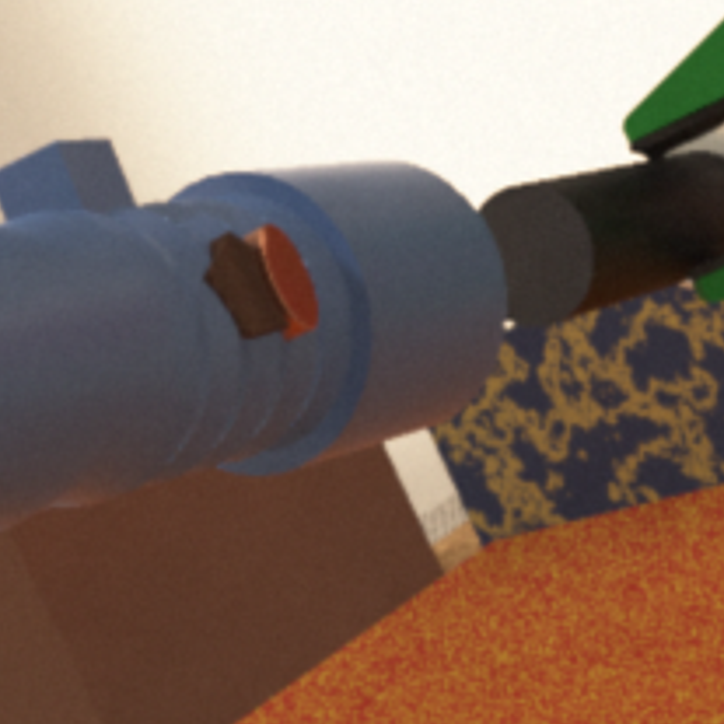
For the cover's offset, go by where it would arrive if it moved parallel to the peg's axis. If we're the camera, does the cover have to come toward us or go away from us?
away from us
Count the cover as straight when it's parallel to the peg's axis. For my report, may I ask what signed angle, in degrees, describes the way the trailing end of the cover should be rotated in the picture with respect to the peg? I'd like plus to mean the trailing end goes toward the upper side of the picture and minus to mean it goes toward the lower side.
-2.0°
